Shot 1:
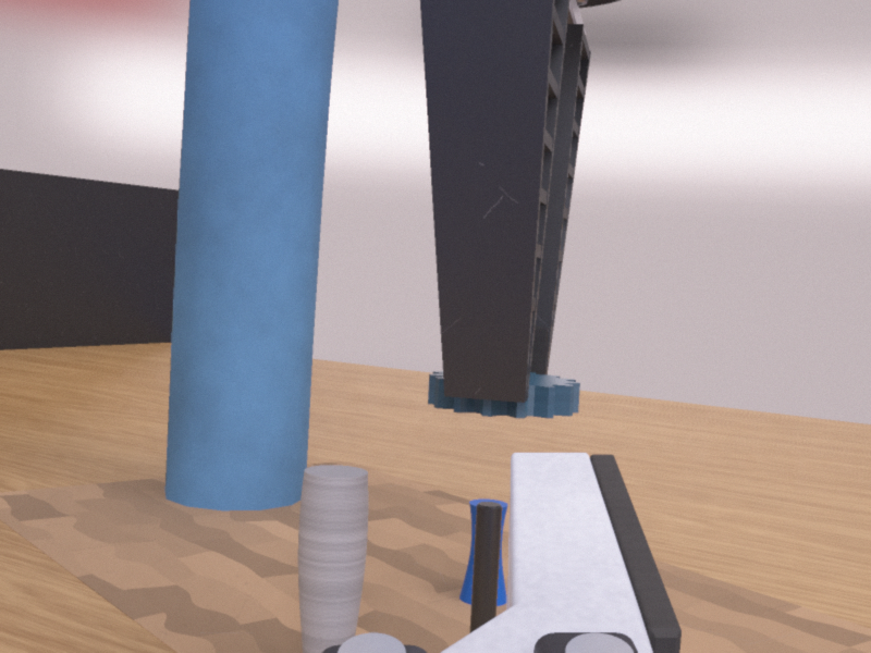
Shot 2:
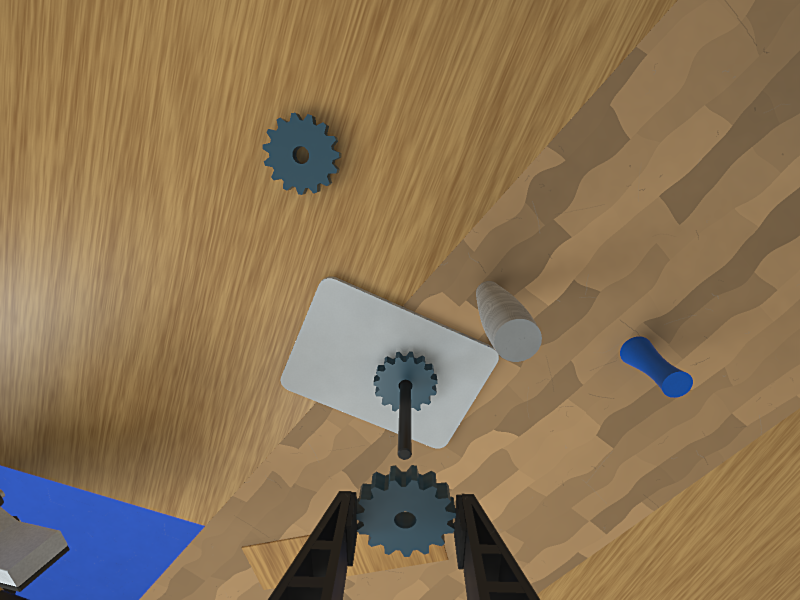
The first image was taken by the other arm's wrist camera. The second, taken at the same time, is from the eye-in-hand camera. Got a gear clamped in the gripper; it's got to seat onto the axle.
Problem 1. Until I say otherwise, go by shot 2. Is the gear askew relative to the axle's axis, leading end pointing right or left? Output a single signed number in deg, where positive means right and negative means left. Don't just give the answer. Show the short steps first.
Leading end at (405, 503)
10 mm back along its center line: (405, 527)
If it were straight, that would be at (405, 527)
The difference has a component of 0.0 px left
At about 2.88 px/mm, that's 0.0 / 2.88 = 0.0 mm
Its tail end leans asin(0.0 / 10) = 0° that way
Final answer: 0

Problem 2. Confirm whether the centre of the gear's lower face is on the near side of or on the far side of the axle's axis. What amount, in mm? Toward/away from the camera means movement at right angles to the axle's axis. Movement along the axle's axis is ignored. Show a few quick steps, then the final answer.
Shot 2: leading end at (405, 503), axle at (404, 454)
Shot 1: leading end at (502, 406), axle at (489, 504)
Let g be the gap along the axis, d the offset away from shot 2's camera, and s the offset to the right in shot 2
s ≈ 0.5 mm
In shot 2 it looks 16.8 mm out along the axis: 0.65 g + 0.76 d = 16.8
In shot 1 it looks 23.1 mm out along the axis: 0.98 g - 0.03 d + 0.22 s = 23.1
Solving: g = 23.5 mm, d = 2.0 mm
Final answer: far side, 2.0 mm

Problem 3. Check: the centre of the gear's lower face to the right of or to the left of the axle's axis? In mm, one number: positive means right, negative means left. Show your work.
Leading end at (405, 503), axle at (404, 454)
Gap along the axis ≈ 23.6 mm
Pushed straight on, it lands at (405, 458)
Its miss has a component of 1.2 px right
Scale that way ≈ 2.34 px/mm
Offset = 1.2 / 2.34 = 0.5 mm
Final answer: 0.5
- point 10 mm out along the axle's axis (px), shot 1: (491, 462)
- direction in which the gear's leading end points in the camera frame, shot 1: [-0.05, 1.00, 0.05]
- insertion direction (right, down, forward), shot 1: [-0.05, 1.00, 0.05]
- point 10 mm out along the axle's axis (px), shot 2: (404, 472)
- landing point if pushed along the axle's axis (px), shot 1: (497, 504)

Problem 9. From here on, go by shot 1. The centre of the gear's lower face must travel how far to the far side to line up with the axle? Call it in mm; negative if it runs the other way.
-0.3
